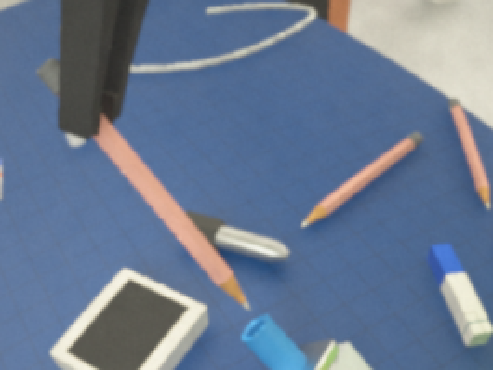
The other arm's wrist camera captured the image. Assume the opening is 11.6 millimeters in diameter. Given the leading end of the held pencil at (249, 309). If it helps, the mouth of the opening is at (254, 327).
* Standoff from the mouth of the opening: 8 mm
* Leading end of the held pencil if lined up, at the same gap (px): (243, 315)
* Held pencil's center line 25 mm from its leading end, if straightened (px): (212, 270)
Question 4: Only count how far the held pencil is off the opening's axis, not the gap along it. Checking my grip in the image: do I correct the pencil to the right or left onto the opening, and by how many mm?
Left, 4 mm
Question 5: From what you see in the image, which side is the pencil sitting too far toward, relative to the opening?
The right
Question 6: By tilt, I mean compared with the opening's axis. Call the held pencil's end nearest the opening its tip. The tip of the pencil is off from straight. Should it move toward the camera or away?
toward
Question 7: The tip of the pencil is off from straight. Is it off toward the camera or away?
away
